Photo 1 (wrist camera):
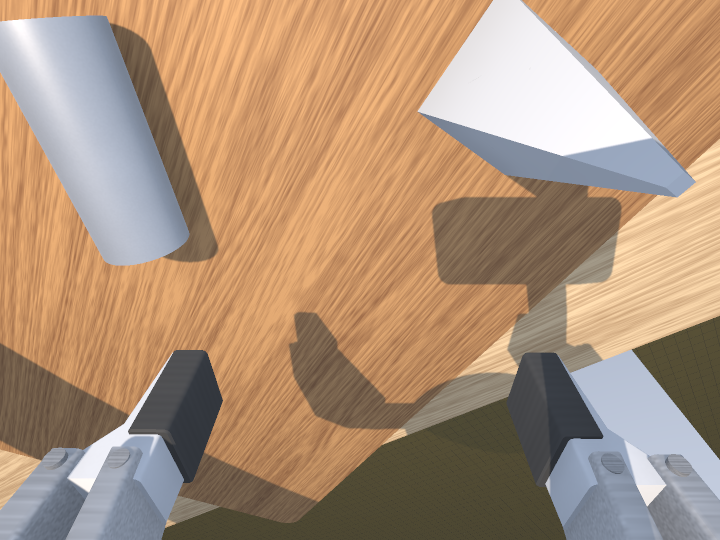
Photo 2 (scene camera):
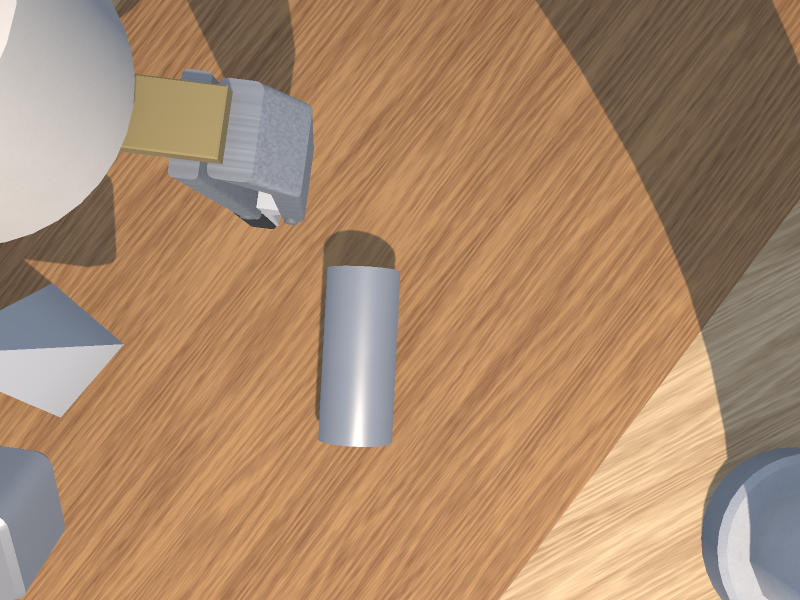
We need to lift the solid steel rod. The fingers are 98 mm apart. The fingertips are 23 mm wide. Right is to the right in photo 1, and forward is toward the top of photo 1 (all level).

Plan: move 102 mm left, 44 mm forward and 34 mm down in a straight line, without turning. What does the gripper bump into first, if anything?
Nothing
